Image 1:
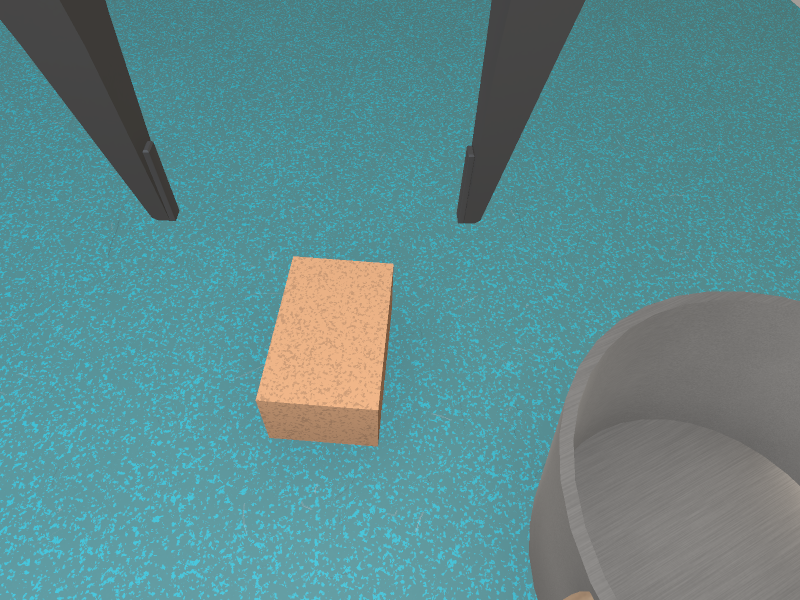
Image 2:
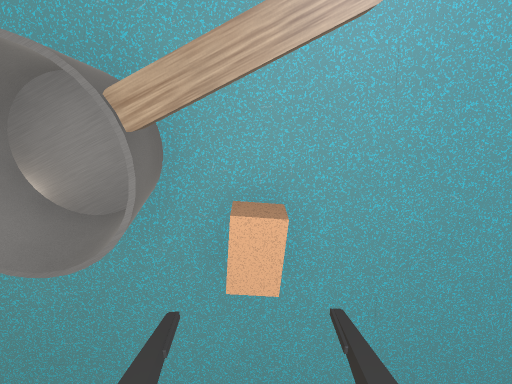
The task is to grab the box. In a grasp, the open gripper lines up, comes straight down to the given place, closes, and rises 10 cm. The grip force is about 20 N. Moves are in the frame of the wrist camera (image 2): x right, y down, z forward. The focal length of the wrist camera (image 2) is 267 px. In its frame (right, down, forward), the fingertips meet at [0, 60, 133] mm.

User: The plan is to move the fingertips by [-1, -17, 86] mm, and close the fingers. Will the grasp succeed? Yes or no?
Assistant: Yes

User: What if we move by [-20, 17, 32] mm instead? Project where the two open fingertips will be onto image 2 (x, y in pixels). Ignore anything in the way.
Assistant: [161, 318] and [282, 316]

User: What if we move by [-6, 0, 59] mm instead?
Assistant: [194, 276] and [298, 274]
